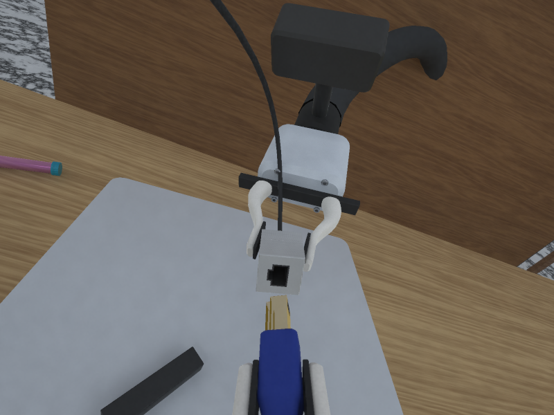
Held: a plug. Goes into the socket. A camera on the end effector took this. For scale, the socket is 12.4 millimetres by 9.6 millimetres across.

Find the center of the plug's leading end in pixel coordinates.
(280, 304)

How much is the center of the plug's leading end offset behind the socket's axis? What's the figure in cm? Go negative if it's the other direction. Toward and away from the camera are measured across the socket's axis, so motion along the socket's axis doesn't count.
-0.99

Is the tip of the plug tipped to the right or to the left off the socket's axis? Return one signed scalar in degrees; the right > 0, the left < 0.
0

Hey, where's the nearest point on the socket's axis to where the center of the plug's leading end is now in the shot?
(280, 321)

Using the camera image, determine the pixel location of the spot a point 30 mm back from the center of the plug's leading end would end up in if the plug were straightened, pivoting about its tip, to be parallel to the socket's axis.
(280, 375)

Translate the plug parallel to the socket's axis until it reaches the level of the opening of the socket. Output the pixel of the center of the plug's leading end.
(280, 260)

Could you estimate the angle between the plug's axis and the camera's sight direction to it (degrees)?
55°

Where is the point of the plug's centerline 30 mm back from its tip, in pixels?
(281, 385)

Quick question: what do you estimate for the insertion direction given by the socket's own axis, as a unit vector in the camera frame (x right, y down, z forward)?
[0.01, -0.40, 0.92]

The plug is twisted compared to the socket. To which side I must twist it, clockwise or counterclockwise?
Clockwise

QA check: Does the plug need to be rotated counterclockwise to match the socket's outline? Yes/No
No

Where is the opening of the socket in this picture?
(279, 275)

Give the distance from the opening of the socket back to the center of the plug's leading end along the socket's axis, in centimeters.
3.09 cm

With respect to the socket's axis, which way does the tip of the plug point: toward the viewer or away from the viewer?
toward

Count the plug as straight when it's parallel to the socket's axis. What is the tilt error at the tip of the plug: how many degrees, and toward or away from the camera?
12° toward the camera
